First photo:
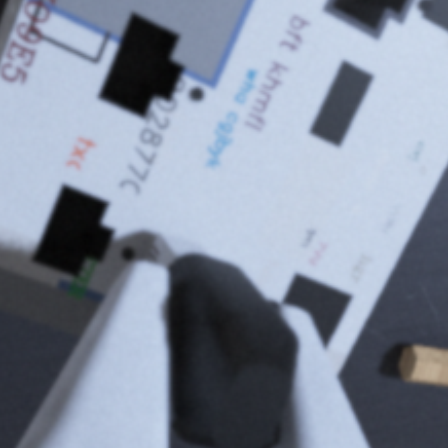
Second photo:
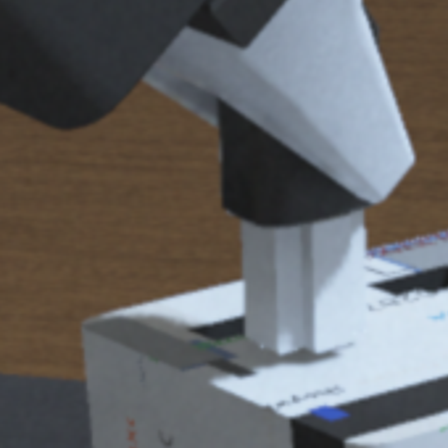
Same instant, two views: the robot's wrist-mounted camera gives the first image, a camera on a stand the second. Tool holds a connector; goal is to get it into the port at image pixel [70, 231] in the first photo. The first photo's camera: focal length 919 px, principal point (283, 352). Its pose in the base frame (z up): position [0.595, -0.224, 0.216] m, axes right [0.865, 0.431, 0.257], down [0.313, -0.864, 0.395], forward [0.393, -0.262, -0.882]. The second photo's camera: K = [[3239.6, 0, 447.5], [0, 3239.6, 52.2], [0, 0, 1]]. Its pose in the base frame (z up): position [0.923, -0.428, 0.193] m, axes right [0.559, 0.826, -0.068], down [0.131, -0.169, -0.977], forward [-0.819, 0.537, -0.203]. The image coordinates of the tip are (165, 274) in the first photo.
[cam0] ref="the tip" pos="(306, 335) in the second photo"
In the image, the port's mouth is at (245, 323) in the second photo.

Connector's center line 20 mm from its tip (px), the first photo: (201, 331)
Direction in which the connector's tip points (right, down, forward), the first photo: [-0.34, -0.42, 0.84]
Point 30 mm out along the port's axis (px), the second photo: (223, 65)
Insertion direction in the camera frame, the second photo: [0.07, 0.98, 0.20]
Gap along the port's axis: 1.8 mm
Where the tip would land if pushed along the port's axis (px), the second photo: (307, 350)
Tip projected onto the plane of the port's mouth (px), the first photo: (163, 270)
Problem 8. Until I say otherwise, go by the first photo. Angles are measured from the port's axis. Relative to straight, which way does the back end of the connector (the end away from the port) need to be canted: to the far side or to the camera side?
Camera side
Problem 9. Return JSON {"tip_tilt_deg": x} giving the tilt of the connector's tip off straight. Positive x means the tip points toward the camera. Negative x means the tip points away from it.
{"tip_tilt_deg": 3.3}
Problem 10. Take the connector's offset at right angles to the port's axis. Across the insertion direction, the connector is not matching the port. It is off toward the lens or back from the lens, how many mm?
Back from the lens, 9.4 mm.
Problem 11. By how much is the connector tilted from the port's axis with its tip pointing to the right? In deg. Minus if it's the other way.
-4.0
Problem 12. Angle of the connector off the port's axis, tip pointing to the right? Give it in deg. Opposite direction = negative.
-4.0
